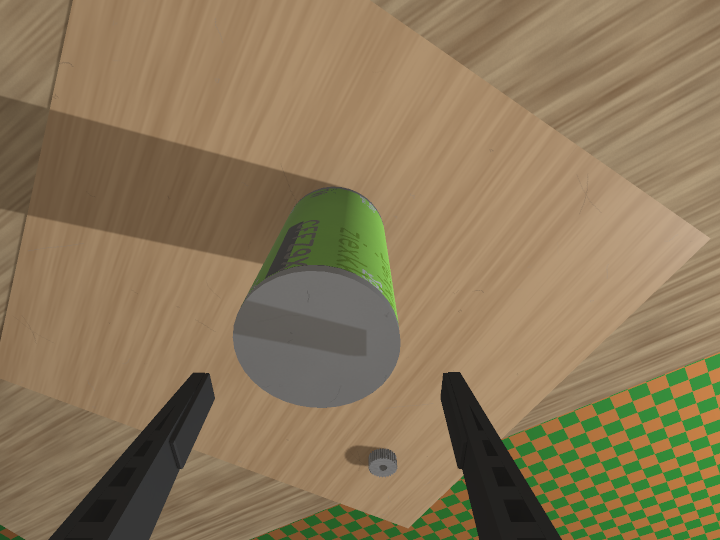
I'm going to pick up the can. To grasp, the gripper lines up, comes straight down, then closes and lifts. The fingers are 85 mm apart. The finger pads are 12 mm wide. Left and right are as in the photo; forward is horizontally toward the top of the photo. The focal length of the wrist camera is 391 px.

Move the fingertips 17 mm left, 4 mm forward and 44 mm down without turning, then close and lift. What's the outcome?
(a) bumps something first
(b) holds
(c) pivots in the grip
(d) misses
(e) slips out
a

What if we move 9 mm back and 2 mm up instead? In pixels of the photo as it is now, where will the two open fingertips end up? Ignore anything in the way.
[214, 409] and [440, 409]

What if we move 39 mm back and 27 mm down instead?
[245, 409] and [423, 408]

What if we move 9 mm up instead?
[203, 404] and [446, 404]

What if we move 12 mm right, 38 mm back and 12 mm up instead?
[248, 484] and [468, 484]
